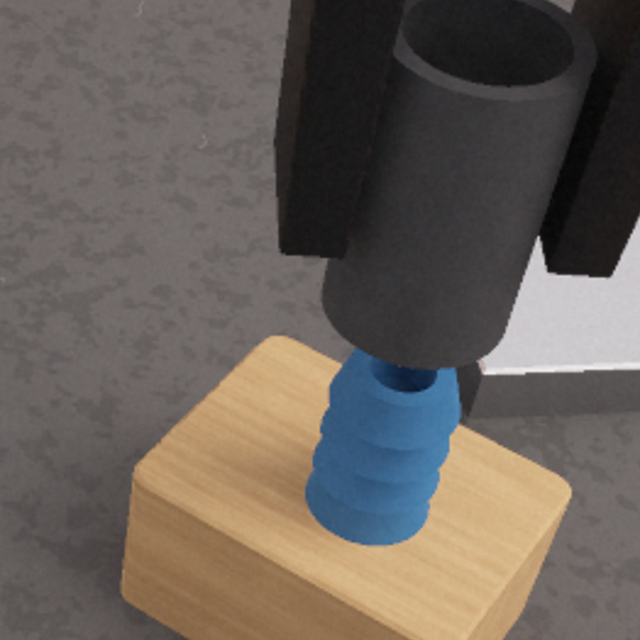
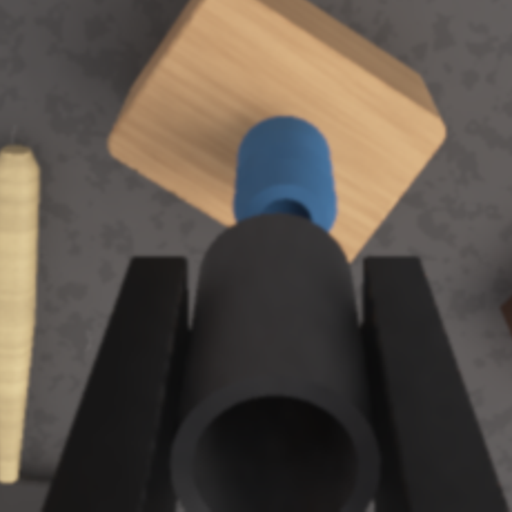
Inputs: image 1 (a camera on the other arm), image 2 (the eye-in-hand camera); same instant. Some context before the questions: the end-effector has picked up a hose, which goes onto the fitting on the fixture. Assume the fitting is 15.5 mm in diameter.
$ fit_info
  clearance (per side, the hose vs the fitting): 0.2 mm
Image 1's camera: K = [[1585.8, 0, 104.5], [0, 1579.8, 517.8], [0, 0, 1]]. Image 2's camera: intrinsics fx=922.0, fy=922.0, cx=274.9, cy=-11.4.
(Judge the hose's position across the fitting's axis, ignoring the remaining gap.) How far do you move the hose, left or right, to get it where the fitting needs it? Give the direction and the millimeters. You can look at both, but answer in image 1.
0.8 mm right
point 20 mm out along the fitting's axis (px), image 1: [442, 229]
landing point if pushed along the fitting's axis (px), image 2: [275, 239]
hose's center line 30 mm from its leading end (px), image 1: [480, 63]
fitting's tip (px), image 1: [403, 369]
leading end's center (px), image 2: [275, 282]
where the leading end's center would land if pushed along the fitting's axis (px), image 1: [392, 383]
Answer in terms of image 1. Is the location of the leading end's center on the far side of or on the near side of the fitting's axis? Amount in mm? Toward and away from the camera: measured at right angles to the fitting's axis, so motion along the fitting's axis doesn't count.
near side, 2.8 mm
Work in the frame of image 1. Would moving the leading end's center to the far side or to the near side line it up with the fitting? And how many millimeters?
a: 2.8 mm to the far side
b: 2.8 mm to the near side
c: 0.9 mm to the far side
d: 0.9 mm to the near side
a
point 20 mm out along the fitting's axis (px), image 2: [287, 303]
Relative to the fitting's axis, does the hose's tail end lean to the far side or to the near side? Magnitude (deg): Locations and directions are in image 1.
0.0 degrees
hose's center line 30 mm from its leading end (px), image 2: [275, 447]
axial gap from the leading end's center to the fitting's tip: 11.3 mm
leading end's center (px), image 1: [413, 307]
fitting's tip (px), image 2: [285, 223]
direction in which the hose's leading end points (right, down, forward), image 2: [0.00, -0.23, 0.97]
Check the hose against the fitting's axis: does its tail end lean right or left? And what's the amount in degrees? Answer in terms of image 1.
0.0 degrees
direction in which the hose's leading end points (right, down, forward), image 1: [-0.06, 0.66, 0.75]
